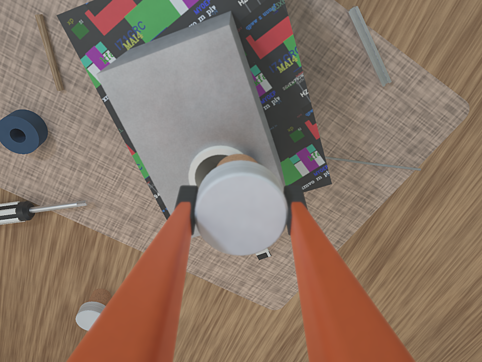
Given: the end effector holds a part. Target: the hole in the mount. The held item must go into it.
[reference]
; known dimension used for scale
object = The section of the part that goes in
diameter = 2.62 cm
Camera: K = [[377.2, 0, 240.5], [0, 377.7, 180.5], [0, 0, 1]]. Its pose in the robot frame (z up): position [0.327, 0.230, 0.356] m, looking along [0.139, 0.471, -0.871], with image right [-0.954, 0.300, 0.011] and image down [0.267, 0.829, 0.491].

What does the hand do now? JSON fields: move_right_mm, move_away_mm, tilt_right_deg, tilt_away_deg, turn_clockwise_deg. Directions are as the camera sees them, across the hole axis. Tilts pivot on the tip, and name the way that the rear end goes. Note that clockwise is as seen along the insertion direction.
{"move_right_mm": -8.5, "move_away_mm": 3.3, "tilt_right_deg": -1, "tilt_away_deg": 7, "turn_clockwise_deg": 0}

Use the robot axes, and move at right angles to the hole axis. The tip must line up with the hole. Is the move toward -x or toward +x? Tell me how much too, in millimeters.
+x, 9 mm

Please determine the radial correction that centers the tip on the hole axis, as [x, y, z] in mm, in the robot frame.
[9.1, 0.1, 0.0]

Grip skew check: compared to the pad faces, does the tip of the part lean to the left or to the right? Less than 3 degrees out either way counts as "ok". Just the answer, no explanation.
ok

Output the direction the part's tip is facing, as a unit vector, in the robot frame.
[0.06, 0.10, -0.99]

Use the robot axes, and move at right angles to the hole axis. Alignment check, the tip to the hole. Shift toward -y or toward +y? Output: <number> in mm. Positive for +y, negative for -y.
0

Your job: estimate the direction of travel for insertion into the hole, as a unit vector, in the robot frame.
[0.00, 0.00, -1.00]
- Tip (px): (238, 176)
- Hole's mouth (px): (221, 178)
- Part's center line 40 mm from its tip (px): (241, 214)
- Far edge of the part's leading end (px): (237, 198)
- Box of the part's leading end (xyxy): [214, 153, 261, 198]
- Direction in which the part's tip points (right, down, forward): [-0.04, -0.39, 0.92]
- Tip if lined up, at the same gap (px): (220, 181)
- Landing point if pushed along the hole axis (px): (238, 173)
